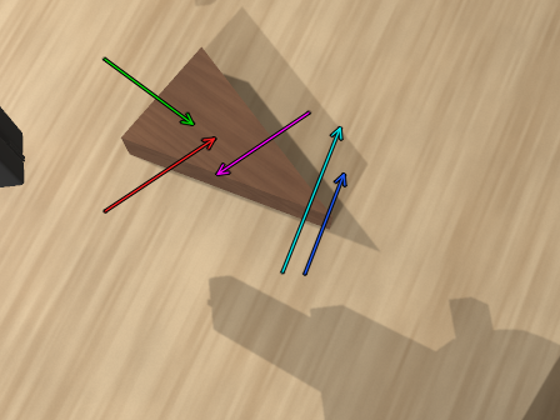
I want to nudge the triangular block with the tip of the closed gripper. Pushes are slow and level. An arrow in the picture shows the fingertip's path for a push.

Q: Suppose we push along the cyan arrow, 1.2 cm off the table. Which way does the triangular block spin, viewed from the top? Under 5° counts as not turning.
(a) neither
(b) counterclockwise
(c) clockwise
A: b
